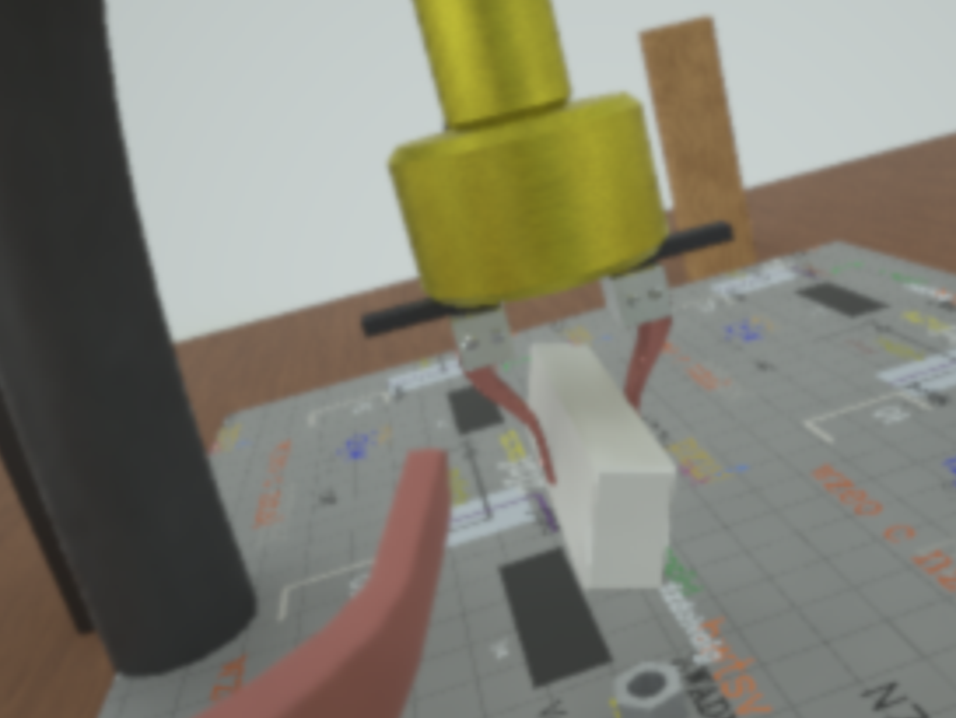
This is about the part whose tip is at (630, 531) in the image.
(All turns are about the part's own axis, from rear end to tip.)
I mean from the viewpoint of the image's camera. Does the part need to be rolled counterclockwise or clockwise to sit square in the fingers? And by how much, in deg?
18° counterclockwise
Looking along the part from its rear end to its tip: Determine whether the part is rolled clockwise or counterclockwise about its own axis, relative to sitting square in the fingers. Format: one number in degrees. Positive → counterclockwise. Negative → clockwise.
18
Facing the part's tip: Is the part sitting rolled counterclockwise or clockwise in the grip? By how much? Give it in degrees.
18° clockwise
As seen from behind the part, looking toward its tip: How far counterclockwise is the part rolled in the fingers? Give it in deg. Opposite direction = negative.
18
